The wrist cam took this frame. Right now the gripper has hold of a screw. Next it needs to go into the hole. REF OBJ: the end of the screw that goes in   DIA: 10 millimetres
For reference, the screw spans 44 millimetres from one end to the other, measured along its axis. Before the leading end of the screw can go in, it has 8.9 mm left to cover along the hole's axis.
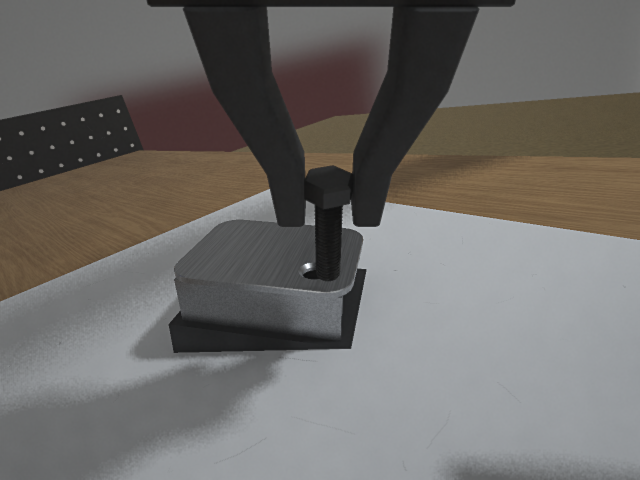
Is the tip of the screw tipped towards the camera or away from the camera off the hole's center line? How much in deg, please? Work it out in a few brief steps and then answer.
If it were straight, the screw would be seen about 59° from end-on
It's seen about 45° from end-on
Its rear end leans 59 - 45 = 14° towards the camera, so its tip points away from the camera
Answer: Away, 14°

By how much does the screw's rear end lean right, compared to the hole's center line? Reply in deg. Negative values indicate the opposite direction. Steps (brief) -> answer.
Tip at x=328, y=273
30 mm back along its center line: x=328, y=212
If it were straight, that would be at x=328, y=203
The difference has a component of 0.2 px left
At about 2.78 px/mm, that's 0.2 / 2.78 = 0.1 mm
Its rear end leans asin(0.1 / 30) = 0° that way
Answer: 0

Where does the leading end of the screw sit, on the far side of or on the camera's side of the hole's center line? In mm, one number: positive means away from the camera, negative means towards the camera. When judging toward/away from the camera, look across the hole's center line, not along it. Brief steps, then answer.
Tip at x=328, y=273, hole at x=314, y=270
Gap along the axis ≈ 8.9 mm
Pushed straight in, it lands at x=327, y=291
Its miss has a component of 21.1 px towards the camera
Scale that way ≈ 1.24 px/mm
Offset = 21.1 / 1.24 = 17.0 mm
Answer: -17.0

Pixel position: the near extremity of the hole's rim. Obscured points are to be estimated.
x=314, y=277

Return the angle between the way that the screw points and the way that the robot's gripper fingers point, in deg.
0°

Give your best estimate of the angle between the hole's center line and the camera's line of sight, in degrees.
59°

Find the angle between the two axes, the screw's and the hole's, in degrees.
13°
